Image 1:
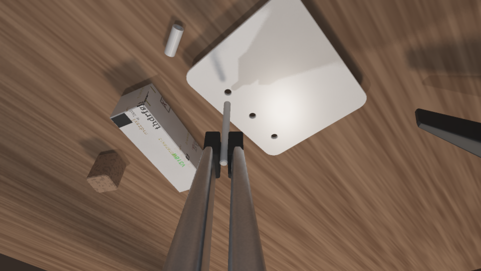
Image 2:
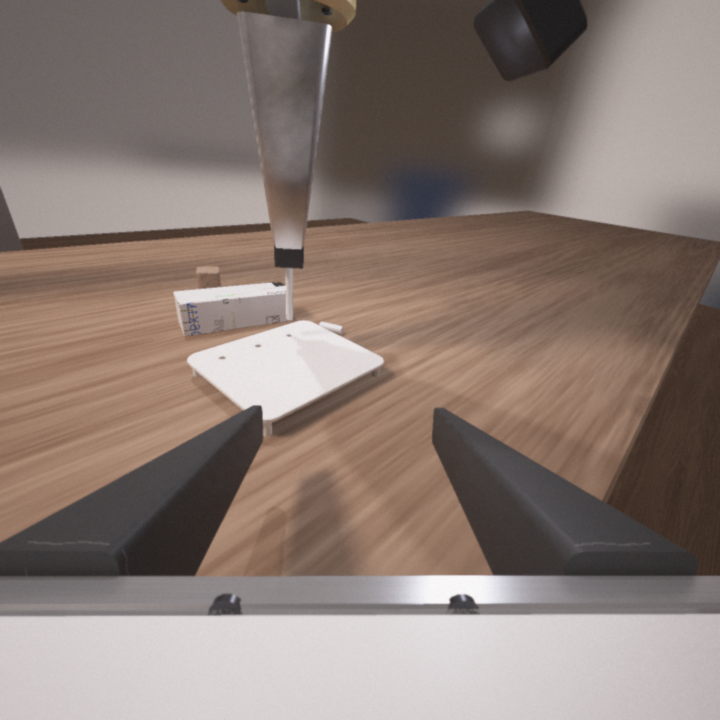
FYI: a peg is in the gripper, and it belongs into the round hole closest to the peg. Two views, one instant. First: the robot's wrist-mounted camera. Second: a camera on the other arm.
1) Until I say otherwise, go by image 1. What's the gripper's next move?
It's lined up and straight, so guide it straight in.
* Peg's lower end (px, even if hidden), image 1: [227, 103]
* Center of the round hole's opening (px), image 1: [227, 92]
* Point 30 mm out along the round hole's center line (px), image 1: [226, 119]
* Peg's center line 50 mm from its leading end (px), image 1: [224, 158]
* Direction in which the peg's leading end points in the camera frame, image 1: [0.00, -0.66, 0.75]
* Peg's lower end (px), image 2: [289, 318]
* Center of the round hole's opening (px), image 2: [289, 335]
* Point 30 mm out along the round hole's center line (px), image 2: [289, 296]
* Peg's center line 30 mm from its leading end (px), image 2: [288, 277]
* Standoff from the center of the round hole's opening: 13.1 mm
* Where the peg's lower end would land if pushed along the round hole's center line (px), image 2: [289, 335]
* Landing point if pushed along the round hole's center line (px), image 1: [227, 92]
